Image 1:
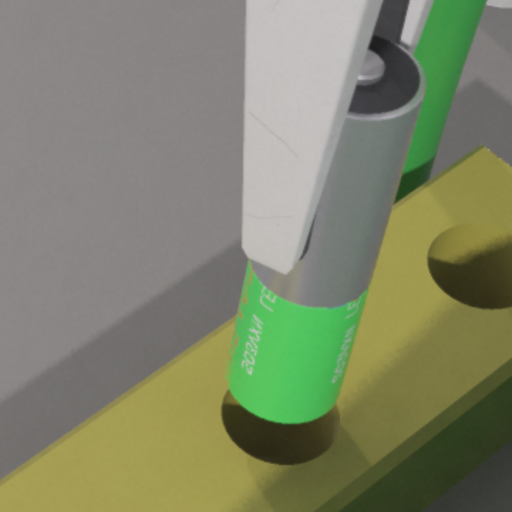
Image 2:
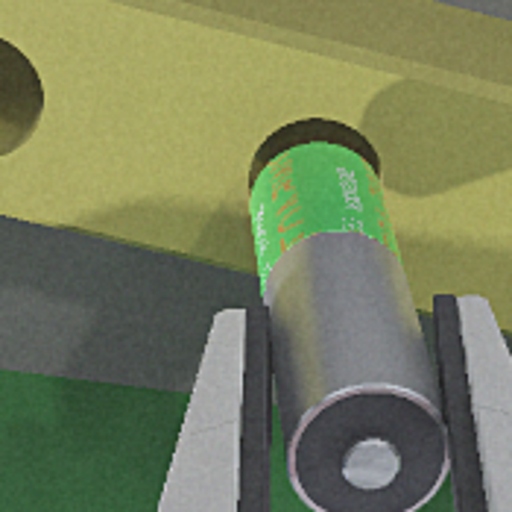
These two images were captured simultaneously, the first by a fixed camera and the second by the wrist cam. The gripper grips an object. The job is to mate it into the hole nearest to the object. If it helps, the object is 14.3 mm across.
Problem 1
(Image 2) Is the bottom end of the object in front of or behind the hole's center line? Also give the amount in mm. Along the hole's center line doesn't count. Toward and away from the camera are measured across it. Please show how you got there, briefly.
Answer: Image 2: leading end at (316, 202), hole at (315, 180)
Image 1: leading end at (282, 380), hole at (280, 415)
Let g be the gap along the axis, d the offset away from image 2's camera, and s the offset to the right in image 2
s ≈ 0.0 mm
In image 2 it looks 2.4 mm out along the axis: 0.43 g + 0.9 d = 2.4
In image 1 it looks 4.3 mm out along the axis: 0.59 g - 0.26 d + 0.77 s = 4.3
Solving: g = 7.0 mm, d = -0.7 mm
Answer: 0.7 mm in front
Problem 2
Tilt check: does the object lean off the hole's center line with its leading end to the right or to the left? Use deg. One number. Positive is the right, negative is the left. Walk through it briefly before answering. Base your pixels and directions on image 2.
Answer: Leading end at (316, 202)
50 mm back along its center line: (370, 458)
If it were straight, that would be at (321, 463)
The difference has a component of 48.7 px to the right
At about 11.77 px/mm, that's 48.7 / 11.77 = 4.1 mm
Its tail end leans asin(4.1 / 50) = 5° that way, so its leading end points to the left
Answer: -5
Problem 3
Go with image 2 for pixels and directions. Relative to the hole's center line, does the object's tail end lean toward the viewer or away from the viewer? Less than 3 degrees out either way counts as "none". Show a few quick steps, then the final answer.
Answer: If it were straight, the object would be seen about 26° from end-on
It's seen about 26° from end-on
Its tail end leans 26 - 26 = 0°
Answer: none
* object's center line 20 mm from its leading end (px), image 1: (310, 268)
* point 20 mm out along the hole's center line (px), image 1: (301, 318)
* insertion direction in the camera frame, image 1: [-0.03, 0.62, 0.79]
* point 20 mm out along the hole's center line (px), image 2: (317, 265)
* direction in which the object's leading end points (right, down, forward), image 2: [-0.08, -0.48, 0.87]
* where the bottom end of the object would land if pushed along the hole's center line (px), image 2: (315, 174)
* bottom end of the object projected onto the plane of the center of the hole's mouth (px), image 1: (275, 412)
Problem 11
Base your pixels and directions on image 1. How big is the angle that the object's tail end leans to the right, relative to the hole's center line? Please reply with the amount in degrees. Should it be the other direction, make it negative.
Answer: 1
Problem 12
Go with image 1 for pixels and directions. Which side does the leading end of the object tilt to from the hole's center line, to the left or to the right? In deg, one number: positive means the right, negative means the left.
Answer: -1
